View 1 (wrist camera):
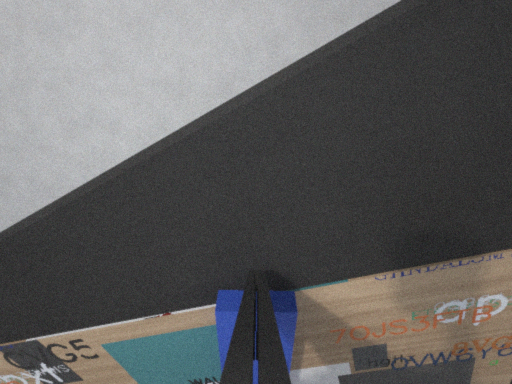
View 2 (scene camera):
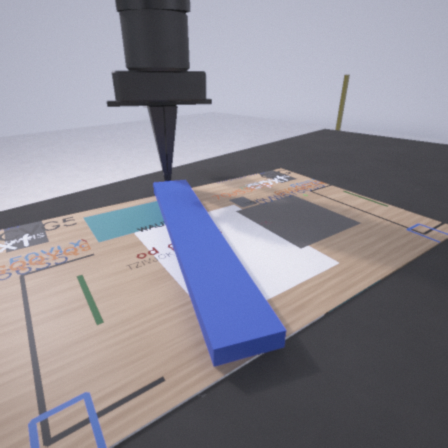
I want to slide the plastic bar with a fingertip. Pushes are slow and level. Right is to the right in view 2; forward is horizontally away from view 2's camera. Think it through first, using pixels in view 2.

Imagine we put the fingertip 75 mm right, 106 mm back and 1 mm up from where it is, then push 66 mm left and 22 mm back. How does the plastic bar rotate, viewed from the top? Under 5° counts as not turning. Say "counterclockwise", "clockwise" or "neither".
Center of mass: (193, 233)
Path: (225, 216) to (155, 226)
Looking along the push, its line passes 27 mm right of the center of mass.
Pushing on the right turns it counterclockwise.
Answer: counterclockwise
